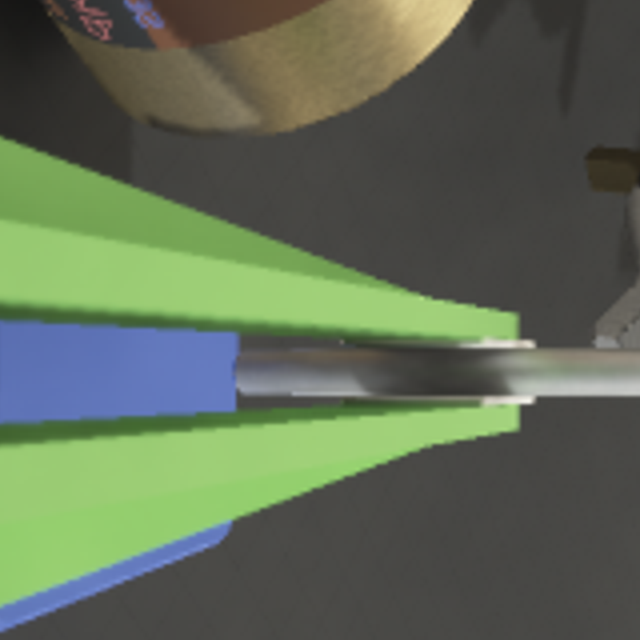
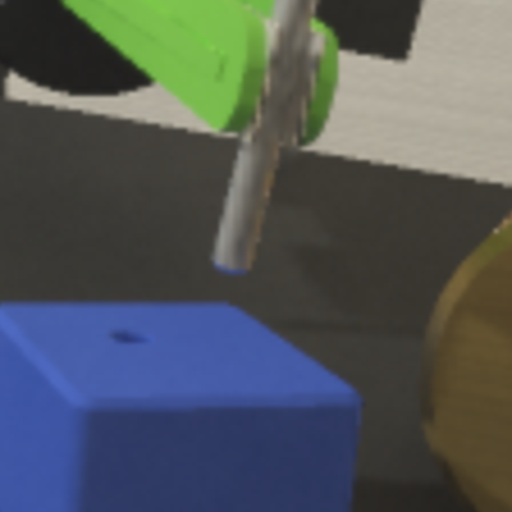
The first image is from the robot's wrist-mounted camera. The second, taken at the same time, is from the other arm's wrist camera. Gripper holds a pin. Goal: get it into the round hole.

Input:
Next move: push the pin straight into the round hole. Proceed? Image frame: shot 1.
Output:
Not yet. Tilt the pin's tail end 7° toward the bottom of the picture and 4° to the near side, pivoting on its tip. Move the pin 10 mm toward the bottom of the picture and 5 mm to the near side. Then push it straight in.
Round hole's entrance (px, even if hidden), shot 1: (105, 455)
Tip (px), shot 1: (238, 371)
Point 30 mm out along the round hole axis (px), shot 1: (371, 499)
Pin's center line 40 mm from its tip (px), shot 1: (621, 371)
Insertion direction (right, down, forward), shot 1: [-0.94, -0.11, 0.33]
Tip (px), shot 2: (229, 270)
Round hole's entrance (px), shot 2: (131, 336)
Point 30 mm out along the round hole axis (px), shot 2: (153, 94)
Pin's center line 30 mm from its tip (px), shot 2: (290, 24)
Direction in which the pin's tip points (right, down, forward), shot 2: [-0.21, 0.94, 0.25]
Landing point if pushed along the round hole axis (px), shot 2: (221, 353)
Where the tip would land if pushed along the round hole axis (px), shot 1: (153, 360)
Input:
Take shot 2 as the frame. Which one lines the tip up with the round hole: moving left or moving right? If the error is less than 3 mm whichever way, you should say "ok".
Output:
Left
